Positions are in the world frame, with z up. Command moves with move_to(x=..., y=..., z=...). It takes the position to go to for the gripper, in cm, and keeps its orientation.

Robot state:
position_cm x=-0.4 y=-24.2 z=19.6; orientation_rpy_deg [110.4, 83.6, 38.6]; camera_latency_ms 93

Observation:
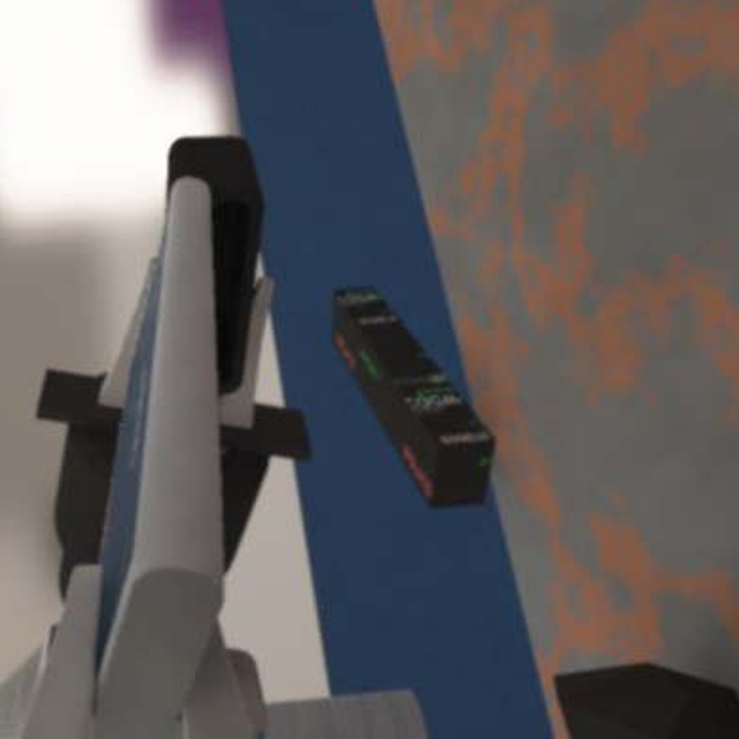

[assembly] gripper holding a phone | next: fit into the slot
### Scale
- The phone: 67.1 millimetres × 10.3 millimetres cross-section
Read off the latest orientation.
[110.4, 83.6, 38.6]
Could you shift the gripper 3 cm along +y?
move_to(x=-0.4, y=-21.2, z=19.6)
